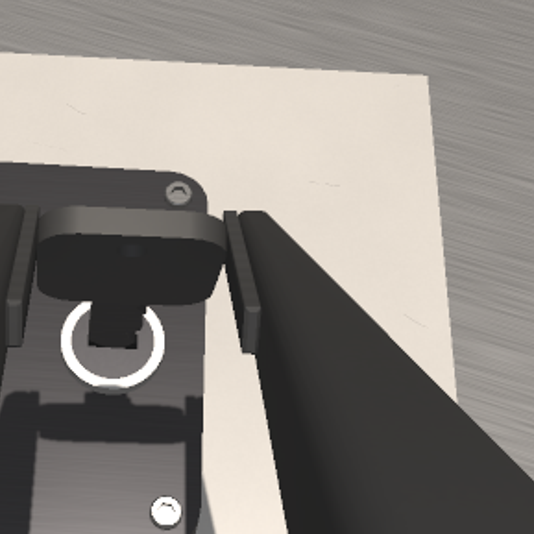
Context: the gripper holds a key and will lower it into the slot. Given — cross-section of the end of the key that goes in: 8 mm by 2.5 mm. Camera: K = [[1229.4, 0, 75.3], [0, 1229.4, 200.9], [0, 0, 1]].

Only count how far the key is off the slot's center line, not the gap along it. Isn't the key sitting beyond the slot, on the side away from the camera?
No
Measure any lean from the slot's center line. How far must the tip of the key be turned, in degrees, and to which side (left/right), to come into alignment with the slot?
3 degrees, right
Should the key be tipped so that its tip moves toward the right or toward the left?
Its tip should move toward the right.
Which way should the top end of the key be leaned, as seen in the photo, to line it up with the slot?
Left
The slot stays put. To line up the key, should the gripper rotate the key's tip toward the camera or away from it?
Rotate the tip 6° toward the camera.
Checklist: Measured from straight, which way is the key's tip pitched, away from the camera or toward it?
The tip is pitched 6° away from the camera.
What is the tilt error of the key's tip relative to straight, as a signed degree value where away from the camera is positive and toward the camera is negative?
+6°
